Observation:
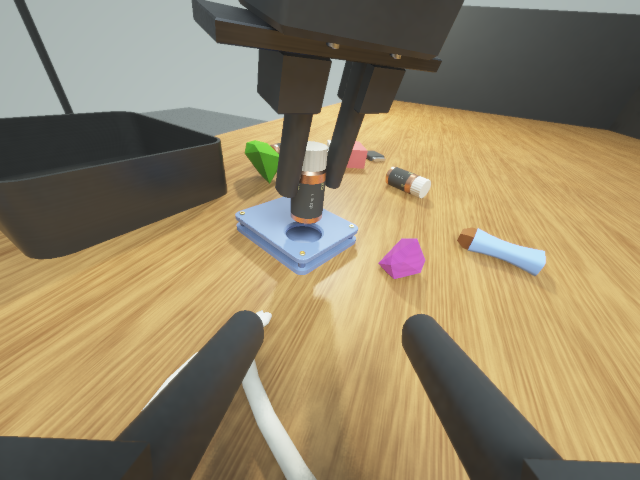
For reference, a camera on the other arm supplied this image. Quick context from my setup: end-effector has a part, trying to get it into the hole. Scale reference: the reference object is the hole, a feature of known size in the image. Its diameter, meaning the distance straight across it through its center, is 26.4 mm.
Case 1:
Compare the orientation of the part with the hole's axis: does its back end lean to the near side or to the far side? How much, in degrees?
0.1° to the near side

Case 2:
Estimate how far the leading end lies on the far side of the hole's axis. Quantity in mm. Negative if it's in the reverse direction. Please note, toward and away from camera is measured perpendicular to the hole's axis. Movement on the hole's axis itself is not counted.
1.7

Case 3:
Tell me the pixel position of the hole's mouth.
[304, 231]

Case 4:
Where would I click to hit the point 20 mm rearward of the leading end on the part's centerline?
[307, 191]

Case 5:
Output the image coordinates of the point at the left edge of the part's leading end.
[293, 216]

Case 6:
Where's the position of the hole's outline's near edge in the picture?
[303, 241]

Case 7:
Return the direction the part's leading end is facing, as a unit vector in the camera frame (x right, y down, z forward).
[-0.09, 0.80, 0.59]

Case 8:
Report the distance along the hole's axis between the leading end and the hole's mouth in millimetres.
10.3 mm

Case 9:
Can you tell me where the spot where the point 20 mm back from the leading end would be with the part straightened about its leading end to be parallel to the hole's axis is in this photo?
[307, 191]

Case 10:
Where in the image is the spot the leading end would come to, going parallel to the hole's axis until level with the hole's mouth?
[305, 230]
